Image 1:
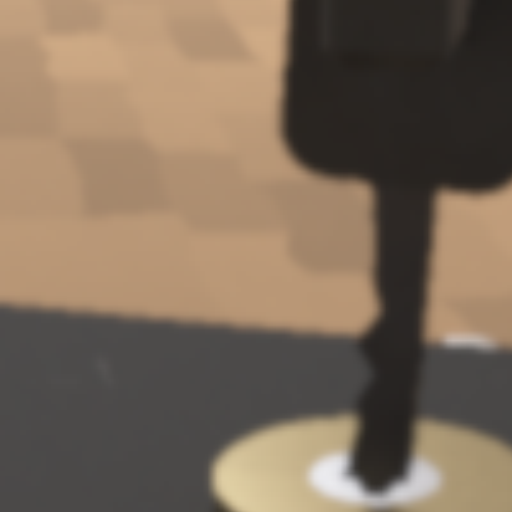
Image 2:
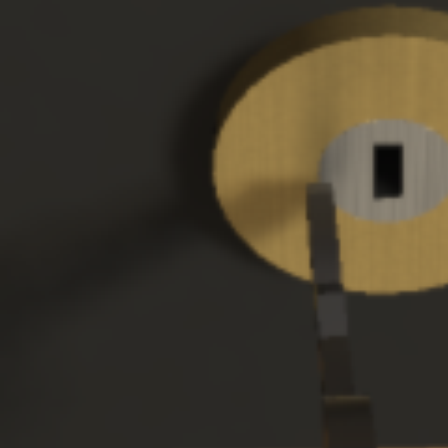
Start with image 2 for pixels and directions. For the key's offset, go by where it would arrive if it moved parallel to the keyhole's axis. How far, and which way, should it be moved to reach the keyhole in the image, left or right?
6 mm right

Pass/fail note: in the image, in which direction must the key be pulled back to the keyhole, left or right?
Right

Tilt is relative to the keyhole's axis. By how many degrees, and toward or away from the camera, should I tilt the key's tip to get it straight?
3 degrees, away from the camera.

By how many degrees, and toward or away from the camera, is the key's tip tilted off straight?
3 degrees, toward the camera.

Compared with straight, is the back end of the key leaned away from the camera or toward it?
Away from the camera

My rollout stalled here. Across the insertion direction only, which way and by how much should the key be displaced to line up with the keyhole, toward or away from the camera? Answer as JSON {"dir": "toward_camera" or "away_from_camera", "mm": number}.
{"dir": "toward_camera", "mm": 1}

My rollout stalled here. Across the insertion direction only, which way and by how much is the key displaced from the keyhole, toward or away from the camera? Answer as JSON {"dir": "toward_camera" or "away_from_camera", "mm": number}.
{"dir": "away_from_camera", "mm": 1}

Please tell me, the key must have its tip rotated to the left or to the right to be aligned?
To the right.
